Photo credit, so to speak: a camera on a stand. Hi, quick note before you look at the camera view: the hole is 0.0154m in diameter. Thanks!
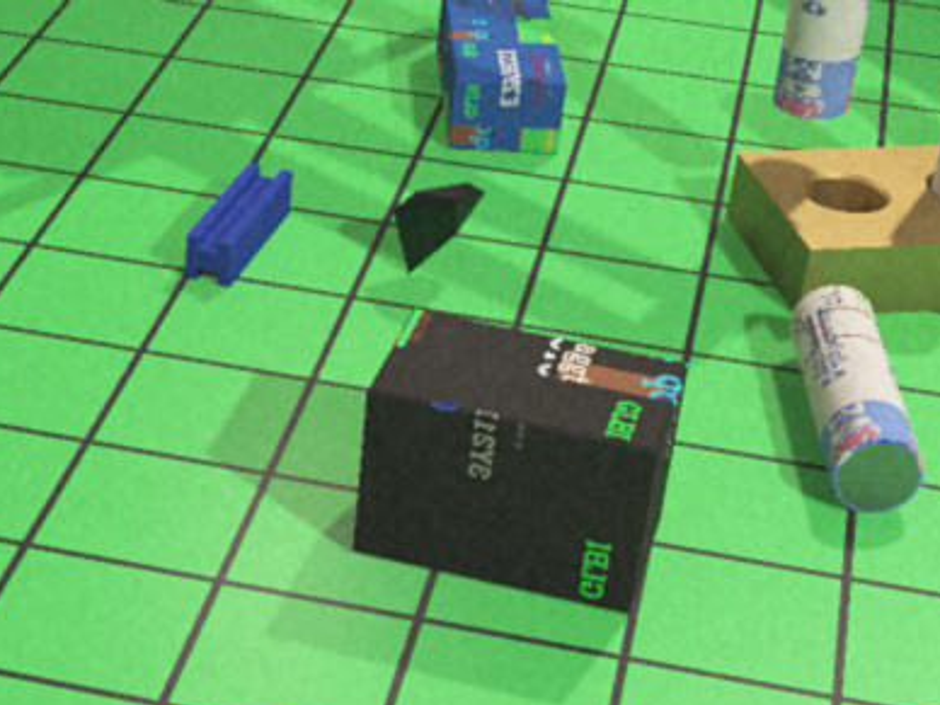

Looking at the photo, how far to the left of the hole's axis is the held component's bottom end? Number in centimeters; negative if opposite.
0.97

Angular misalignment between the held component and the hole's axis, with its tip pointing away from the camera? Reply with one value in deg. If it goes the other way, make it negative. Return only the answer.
2

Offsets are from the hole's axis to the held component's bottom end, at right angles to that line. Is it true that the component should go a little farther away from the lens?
No

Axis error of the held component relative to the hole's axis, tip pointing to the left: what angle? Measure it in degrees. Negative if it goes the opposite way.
-1
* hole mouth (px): (845, 192)
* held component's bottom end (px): (810, 104)
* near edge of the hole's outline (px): (842, 210)
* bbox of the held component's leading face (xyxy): [772, 87, 848, 121]
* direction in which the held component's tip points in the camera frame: [-0.02, 0.79, 0.61]
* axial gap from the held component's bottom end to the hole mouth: 1.13 cm
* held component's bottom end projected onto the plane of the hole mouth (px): (799, 159)
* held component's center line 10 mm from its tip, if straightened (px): (820, 54)
